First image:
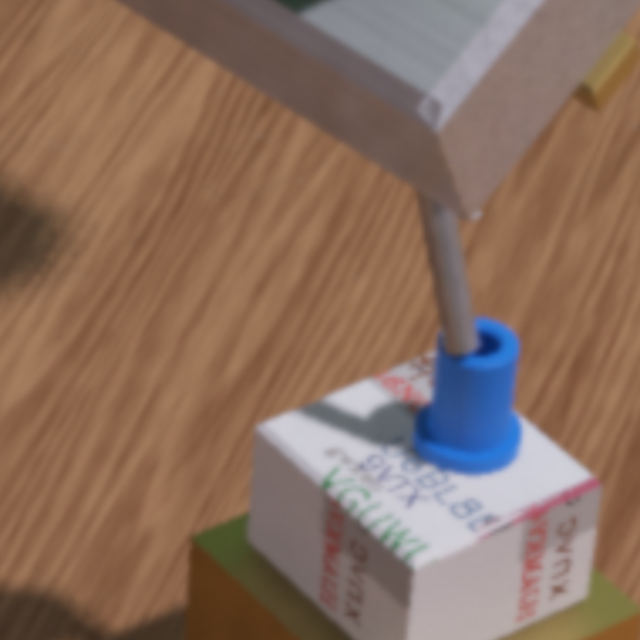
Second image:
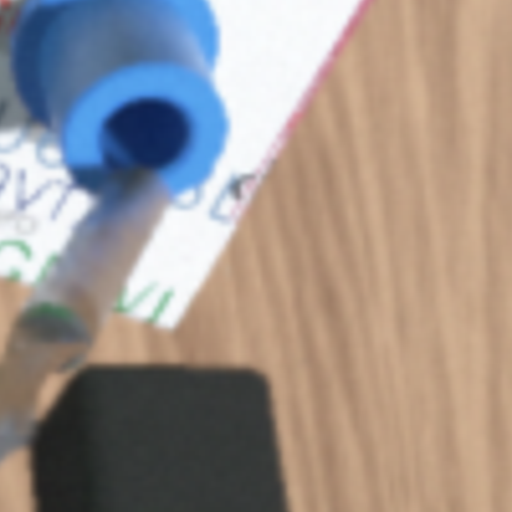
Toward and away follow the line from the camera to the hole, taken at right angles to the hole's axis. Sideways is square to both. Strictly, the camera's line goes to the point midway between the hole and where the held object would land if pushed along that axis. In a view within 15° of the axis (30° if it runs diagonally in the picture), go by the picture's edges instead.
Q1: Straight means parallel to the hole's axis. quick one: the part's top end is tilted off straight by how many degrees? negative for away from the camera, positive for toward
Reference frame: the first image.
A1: -13.8°
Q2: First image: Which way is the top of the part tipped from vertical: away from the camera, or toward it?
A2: away
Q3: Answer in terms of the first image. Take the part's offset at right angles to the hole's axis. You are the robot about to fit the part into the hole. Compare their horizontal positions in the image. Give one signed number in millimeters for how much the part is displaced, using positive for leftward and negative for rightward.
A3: +2.1 mm
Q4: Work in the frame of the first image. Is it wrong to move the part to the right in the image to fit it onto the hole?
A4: No
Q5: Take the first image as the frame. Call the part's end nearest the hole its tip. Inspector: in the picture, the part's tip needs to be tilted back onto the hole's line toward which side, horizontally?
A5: Left
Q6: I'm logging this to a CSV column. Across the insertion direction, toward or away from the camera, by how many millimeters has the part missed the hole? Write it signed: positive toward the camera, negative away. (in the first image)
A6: 3.7
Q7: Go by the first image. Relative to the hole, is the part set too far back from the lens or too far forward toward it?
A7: Too far forward toward the lens, 3.7 mm.
